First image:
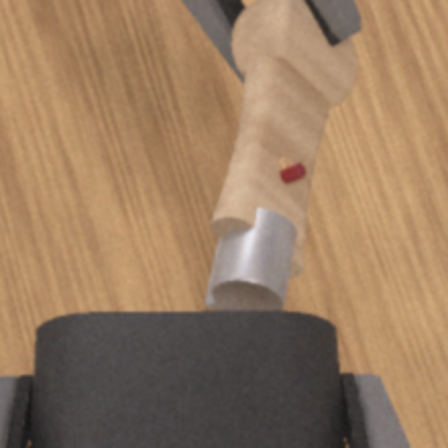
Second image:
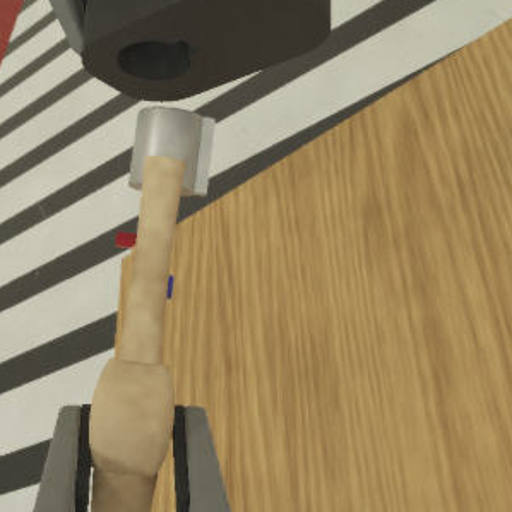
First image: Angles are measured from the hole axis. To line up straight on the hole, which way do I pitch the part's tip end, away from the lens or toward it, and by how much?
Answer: Away from the lens, 9°
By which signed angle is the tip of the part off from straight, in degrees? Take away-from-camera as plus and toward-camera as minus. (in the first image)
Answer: -9°
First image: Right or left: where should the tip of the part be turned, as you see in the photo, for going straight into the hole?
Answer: right
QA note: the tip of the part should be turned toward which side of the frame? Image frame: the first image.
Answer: Right
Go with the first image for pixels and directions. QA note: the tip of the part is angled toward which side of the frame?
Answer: Left
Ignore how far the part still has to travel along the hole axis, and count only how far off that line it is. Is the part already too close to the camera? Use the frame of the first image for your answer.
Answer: No
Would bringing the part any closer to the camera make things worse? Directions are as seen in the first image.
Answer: No
